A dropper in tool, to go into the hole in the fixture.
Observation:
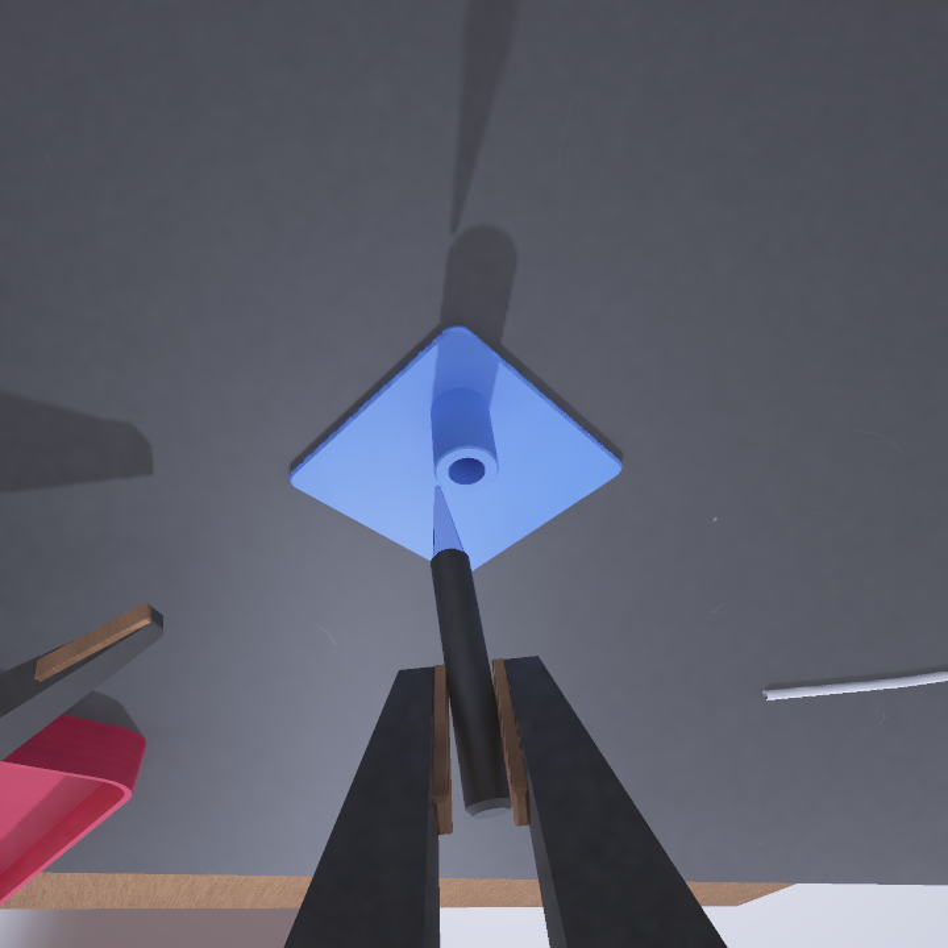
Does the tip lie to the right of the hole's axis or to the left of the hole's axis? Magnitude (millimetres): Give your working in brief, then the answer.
Tip at x=437, y=487, hole at x=466, y=471
Gap along the axis ≈ 3.5 mm
Pushed straight in, it lands at x=436, y=475
Its miss has a component of 30.3 px to the left
Scale that way ≈ 4.83 px/mm
Offset = 30.3 / 4.83 = 6.3 mm
So: 6.3 mm left
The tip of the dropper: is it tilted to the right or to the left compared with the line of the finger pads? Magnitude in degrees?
4° left
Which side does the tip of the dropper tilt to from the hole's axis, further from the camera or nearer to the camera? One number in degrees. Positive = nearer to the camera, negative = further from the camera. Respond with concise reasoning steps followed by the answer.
If it were straight, the dropper would be seen about 45° from end-on
It's seen about 50° from end-on
Its rear end leans 50 - 45 = 5° further from the camera, so its tip points nearer to the camera
So: 5
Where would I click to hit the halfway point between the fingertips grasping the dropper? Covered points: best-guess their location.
x=469, y=675
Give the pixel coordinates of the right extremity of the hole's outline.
x=485, y=469
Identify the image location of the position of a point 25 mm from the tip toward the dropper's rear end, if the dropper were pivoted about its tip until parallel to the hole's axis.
x=444, y=588
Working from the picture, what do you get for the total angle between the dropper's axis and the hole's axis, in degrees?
7
